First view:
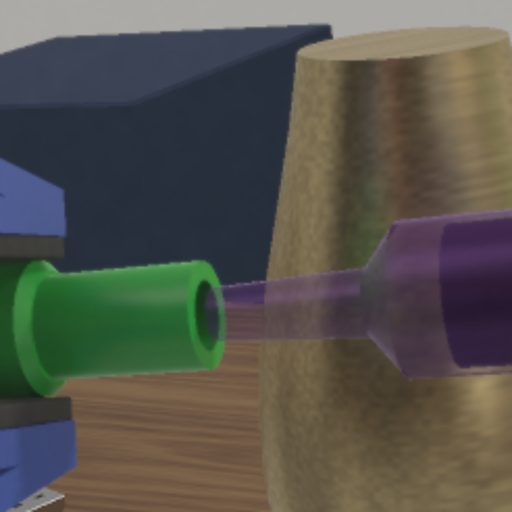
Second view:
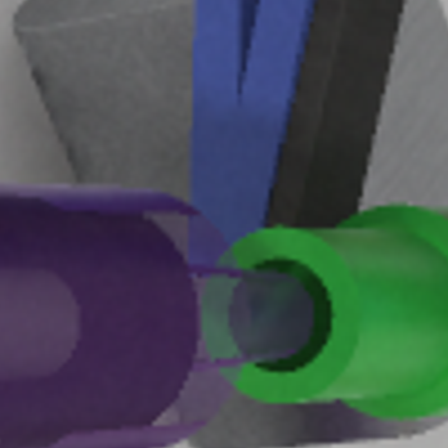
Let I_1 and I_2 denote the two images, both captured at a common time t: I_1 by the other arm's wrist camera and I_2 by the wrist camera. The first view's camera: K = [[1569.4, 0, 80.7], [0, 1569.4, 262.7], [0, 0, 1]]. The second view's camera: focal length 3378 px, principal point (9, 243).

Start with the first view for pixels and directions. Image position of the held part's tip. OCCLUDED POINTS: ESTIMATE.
(214, 314)
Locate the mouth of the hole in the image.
(207, 315)
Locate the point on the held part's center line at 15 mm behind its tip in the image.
(382, 301)
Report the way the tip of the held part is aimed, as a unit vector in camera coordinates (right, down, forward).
[-0.91, 0.09, 0.41]
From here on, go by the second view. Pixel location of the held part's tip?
(274, 315)
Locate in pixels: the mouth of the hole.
(280, 315)
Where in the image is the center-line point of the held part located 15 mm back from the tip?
(147, 319)
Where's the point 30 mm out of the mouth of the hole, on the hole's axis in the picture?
(6, 323)
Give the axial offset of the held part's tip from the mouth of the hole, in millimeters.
0.7
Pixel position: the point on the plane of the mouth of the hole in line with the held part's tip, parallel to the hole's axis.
(280, 315)
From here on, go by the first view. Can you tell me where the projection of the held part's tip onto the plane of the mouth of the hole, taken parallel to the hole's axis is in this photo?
(207, 315)
